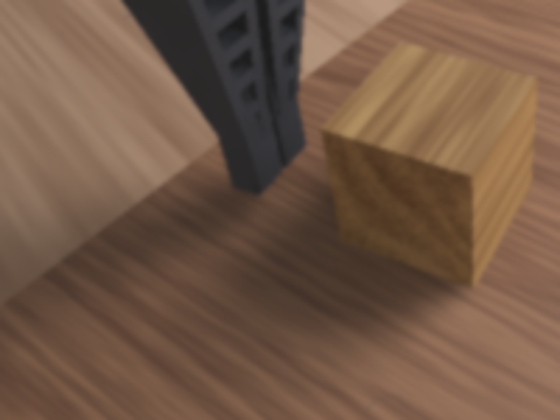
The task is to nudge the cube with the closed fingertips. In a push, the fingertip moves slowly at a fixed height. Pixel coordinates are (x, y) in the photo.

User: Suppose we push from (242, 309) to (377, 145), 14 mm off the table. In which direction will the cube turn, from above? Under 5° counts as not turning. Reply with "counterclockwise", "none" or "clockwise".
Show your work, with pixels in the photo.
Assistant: In the photo, it goes mostly up.
The center of mass is at (435, 161). Projected to the push's height, it's at (436, 169).
The push's line passes left of the center of mass.
Pushing up, left of the center of mass, turns it clockwise.
Answer: clockwise
